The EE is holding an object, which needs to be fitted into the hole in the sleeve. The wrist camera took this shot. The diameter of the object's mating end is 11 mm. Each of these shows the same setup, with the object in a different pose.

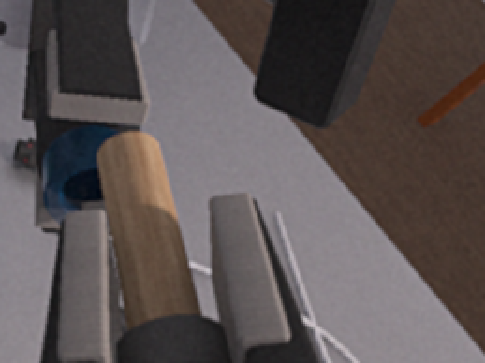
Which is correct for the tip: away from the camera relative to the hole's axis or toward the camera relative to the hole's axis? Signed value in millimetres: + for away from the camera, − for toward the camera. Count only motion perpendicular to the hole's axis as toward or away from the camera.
-12.7
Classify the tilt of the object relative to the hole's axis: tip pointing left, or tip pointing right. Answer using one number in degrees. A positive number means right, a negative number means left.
-2
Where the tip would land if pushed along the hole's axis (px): (125, 138)
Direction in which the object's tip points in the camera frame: [-0.14, -0.81, 0.57]

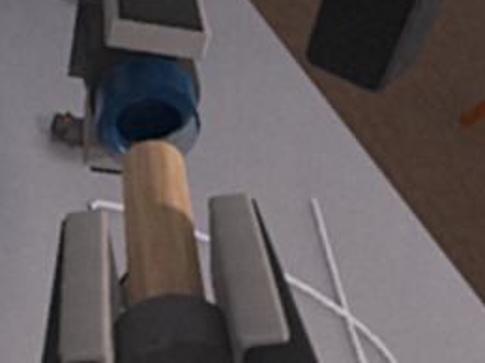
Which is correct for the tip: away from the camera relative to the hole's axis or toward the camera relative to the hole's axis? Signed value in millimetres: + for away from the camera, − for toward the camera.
0.0
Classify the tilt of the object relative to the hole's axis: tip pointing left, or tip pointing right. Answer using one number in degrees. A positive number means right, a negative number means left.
0
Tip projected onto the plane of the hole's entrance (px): (148, 129)
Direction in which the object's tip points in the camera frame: [-0.02, -0.70, 0.71]

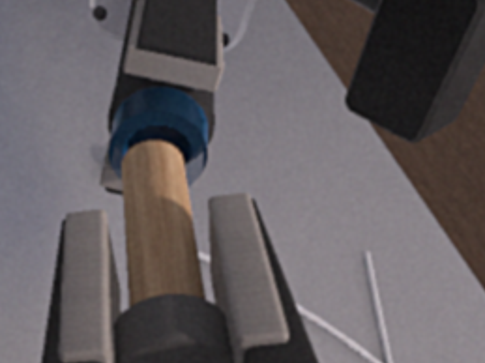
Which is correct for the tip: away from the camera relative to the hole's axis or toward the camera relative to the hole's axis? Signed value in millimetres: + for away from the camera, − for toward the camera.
-5.7
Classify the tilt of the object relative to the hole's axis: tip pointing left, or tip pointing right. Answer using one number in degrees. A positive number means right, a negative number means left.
-8
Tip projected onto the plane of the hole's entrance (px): (156, 130)
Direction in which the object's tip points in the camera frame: [-0.02, -0.70, 0.71]

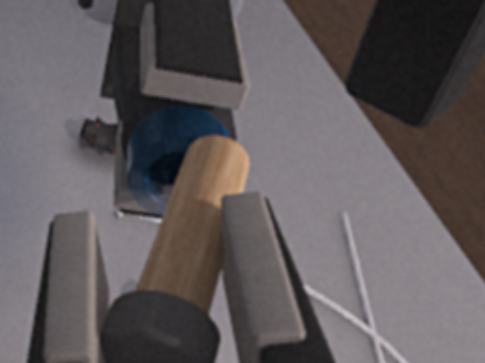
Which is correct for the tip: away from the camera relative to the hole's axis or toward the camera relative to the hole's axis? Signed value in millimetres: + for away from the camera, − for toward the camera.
-5.6
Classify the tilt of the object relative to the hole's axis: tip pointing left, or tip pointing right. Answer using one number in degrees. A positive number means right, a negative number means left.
17
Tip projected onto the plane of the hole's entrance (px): (216, 152)
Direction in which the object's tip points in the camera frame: [0.32, -0.71, 0.63]
